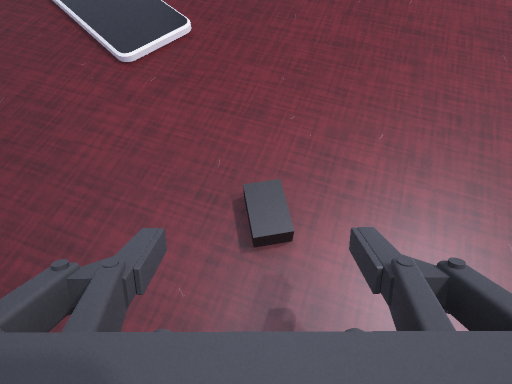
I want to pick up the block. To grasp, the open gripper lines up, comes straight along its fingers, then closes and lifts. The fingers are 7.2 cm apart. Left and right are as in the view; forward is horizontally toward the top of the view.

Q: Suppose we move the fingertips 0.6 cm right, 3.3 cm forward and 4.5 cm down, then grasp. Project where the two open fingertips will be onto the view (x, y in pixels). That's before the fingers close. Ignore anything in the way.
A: (203, 217) and (332, 217)

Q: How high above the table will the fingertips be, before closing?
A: 0.9 cm

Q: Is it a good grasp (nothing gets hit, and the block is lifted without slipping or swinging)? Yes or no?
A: Yes

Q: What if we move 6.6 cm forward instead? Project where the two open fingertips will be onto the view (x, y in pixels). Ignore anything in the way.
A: (185, 116) and (330, 115)

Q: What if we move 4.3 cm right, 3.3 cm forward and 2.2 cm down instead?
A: (272, 196) and (416, 195)

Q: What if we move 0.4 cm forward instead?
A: (167, 230) and (348, 229)
